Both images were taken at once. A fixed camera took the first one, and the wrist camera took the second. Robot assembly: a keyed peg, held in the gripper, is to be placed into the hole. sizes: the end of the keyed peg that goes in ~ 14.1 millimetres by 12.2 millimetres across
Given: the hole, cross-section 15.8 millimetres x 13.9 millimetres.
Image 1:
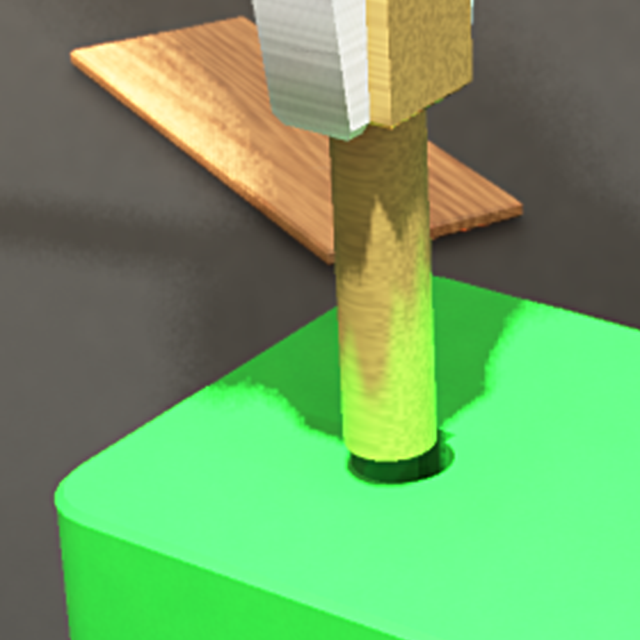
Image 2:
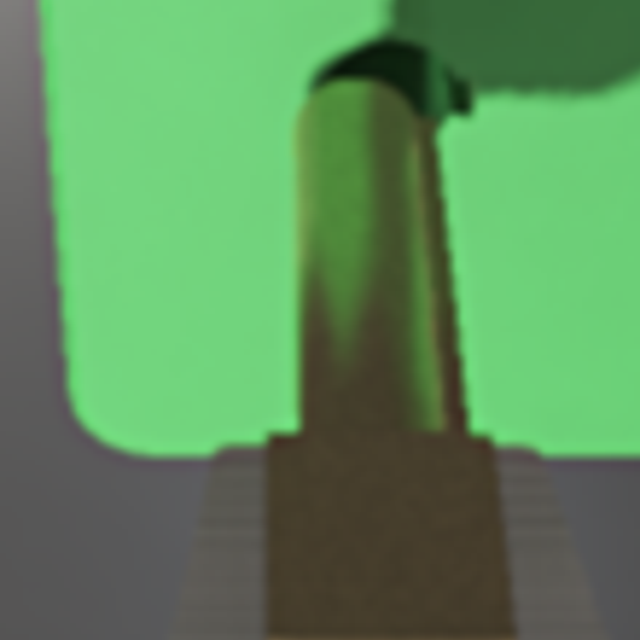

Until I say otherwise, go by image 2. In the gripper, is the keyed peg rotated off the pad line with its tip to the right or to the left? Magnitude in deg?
0°

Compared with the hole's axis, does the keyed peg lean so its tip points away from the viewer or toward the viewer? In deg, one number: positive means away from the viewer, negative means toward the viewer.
0

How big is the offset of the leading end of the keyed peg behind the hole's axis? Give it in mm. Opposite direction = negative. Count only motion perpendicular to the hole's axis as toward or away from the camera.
+0.3

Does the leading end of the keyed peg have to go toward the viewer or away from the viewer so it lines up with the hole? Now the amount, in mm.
toward, 0.3 mm

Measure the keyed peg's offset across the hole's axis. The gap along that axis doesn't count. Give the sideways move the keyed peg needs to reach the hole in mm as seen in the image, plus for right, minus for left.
+3.6 mm

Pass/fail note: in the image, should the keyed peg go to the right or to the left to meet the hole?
To the right

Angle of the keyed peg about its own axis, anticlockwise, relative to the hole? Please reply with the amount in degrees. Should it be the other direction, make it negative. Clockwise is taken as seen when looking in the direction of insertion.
0

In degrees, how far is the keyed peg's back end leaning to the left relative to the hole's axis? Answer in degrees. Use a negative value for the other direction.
0
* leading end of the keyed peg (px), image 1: [390, 437]
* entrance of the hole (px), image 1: [402, 457]
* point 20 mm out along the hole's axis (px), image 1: [397, 323]
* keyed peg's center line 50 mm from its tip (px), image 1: [375, 83]
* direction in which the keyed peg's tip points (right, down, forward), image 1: [0.00, 0.90, 0.44]
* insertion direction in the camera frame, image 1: [0.00, 0.90, 0.43]
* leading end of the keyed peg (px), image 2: [354, 131]
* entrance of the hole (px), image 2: [388, 96]
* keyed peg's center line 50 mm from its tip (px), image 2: [374, 514]
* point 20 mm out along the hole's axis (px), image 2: [400, 222]
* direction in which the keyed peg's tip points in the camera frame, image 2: [-0.01, -0.68, 0.73]
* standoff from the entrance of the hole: 4.9 mm
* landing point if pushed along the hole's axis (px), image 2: [352, 102]
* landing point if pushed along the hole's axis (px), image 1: [391, 470]
